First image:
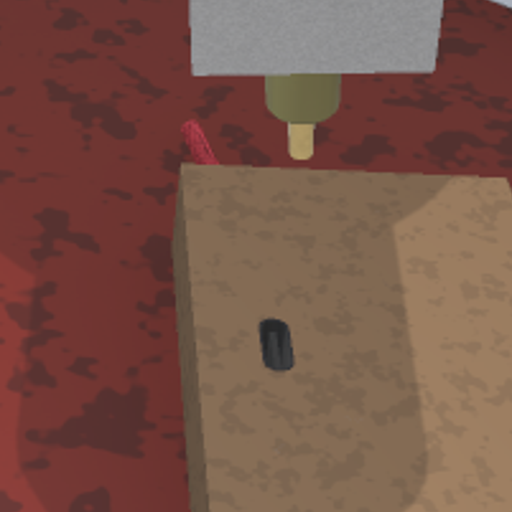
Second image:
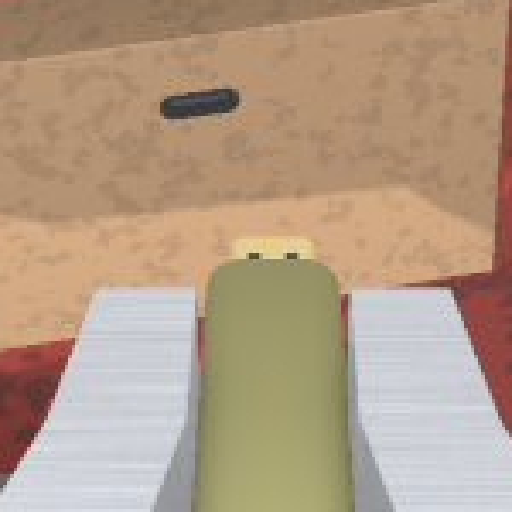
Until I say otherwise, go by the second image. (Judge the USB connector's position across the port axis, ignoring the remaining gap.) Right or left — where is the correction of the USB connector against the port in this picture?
Left

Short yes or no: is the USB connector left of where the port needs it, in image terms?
No

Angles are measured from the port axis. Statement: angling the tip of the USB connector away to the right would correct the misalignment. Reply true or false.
false

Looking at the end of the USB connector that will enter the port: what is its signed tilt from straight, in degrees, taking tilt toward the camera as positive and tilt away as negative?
-8°
